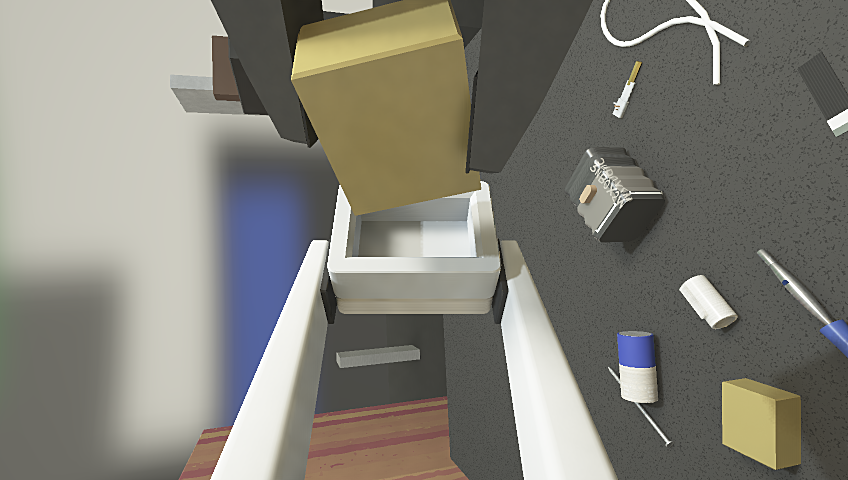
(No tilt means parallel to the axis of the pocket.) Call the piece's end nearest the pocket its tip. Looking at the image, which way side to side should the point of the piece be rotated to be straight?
Left
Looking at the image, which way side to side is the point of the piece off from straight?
Right
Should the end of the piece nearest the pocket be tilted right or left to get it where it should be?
left
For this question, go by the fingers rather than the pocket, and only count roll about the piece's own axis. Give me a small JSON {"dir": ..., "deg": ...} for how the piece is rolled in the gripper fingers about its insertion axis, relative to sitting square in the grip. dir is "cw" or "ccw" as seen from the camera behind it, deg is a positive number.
{"dir": "ccw", "deg": 22}
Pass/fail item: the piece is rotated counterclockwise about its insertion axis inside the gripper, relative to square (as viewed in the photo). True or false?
True
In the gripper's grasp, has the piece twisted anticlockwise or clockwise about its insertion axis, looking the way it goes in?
Anticlockwise
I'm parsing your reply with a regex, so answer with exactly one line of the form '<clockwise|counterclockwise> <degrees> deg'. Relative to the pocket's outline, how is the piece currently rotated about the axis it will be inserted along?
counterclockwise 5 deg
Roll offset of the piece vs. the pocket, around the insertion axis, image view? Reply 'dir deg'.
ccw 5
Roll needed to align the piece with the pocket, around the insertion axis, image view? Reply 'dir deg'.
cw 5
